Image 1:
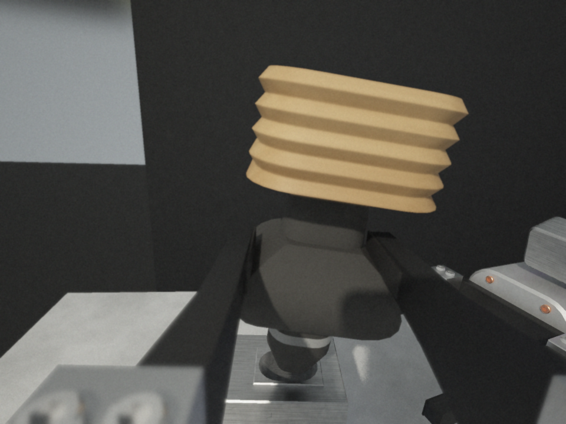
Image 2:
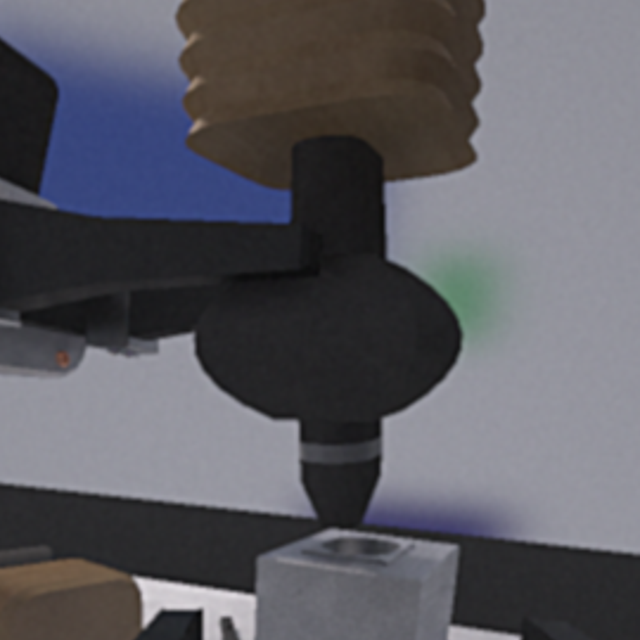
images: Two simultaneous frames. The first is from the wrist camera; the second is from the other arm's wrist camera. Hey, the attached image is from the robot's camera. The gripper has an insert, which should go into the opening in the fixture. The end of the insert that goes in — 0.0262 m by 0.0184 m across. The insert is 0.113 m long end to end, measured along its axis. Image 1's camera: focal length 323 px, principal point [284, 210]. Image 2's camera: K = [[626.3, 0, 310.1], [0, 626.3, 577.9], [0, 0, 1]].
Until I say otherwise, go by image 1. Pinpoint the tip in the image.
[292, 363]

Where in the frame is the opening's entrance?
[288, 364]

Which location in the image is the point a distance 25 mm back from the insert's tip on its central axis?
[303, 315]

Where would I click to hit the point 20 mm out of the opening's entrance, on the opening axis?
[290, 327]

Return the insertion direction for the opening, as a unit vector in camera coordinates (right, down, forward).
[-0.04, 0.95, 0.30]

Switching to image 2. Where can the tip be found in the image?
[341, 522]

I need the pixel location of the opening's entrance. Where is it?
[361, 545]

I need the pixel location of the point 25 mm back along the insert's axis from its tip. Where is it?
[341, 425]

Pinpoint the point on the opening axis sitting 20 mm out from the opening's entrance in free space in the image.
[367, 469]

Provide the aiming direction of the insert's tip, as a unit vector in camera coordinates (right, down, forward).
[0.02, 0.94, 0.34]

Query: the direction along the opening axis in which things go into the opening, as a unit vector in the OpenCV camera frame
[-0.06, 0.97, 0.24]

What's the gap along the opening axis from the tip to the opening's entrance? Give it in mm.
5.6 mm

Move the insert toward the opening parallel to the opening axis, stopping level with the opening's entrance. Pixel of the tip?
[340, 543]

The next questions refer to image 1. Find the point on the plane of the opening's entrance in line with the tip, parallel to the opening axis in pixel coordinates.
[292, 373]

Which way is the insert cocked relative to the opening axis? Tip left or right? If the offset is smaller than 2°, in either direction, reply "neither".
left

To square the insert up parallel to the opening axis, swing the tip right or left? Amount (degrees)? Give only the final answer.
7° right

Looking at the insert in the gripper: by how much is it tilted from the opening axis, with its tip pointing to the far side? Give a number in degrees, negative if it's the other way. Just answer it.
+2

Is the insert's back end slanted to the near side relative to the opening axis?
yes

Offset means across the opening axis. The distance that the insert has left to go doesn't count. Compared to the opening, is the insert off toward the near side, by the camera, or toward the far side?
Toward the near side, 5.3 mm.

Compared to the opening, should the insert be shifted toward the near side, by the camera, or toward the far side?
Toward the far side, 5.3 mm.

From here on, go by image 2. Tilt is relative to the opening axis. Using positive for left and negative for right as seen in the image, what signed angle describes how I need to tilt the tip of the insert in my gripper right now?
4°

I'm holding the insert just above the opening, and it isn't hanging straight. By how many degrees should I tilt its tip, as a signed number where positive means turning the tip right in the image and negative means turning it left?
-4°
